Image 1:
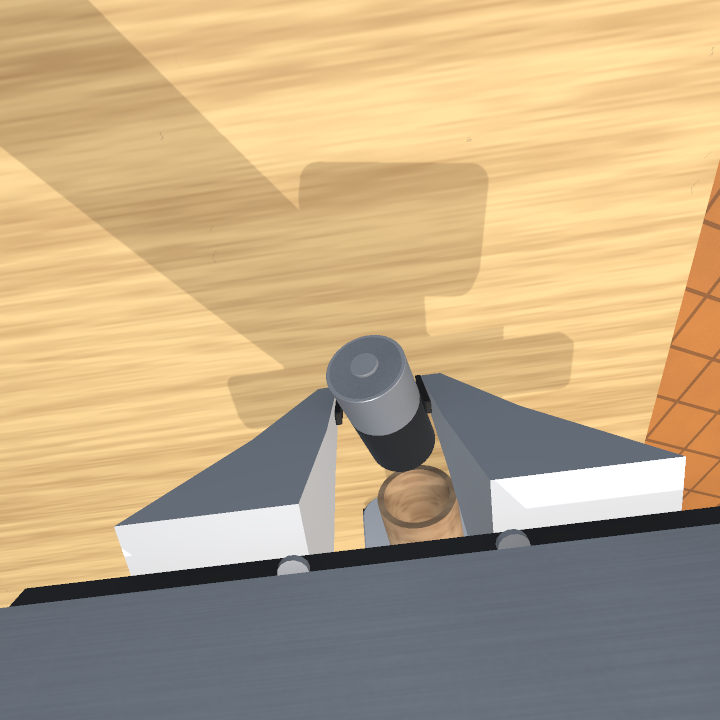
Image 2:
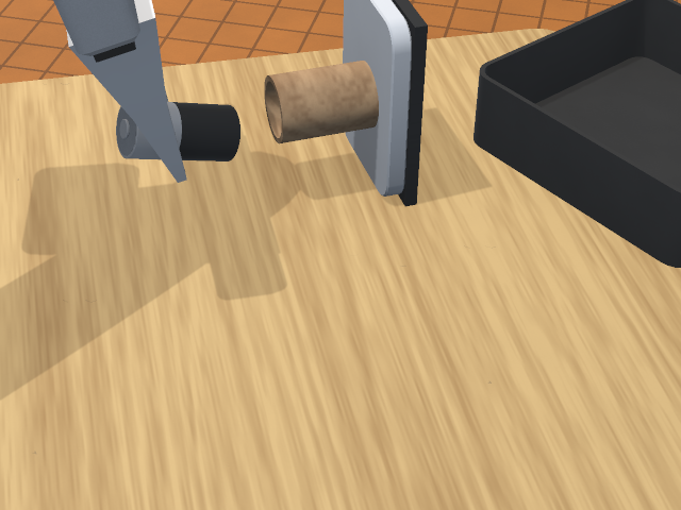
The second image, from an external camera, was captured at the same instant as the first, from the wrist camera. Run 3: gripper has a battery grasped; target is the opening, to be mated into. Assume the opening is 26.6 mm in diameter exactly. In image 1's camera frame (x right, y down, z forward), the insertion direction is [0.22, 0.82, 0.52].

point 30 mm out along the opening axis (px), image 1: x=403, y=439
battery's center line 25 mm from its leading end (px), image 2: x=178, y=131
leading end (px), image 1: x=402, y=441
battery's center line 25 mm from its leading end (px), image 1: x=385, y=408
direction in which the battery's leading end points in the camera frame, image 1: [0.30, 0.60, 0.74]
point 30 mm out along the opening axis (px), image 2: x=210, y=120
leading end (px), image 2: x=228, y=133
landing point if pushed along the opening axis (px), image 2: x=274, y=125
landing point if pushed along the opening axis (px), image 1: x=411, y=479
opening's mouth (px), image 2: x=273, y=109
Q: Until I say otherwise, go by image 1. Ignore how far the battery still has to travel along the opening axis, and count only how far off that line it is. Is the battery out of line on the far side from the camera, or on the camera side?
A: On the far side from the camera, 8.3 mm.
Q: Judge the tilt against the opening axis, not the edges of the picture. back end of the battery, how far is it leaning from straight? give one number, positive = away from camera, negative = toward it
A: -17.5°
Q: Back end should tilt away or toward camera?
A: away
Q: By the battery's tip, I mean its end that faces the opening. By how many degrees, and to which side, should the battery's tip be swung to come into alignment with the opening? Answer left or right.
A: 6.9 degrees, left
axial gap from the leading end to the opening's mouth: 21.8 mm
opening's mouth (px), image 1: x=416, y=494
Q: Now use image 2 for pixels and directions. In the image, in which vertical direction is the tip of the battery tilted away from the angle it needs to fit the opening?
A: Down
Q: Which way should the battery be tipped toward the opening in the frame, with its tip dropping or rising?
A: rising
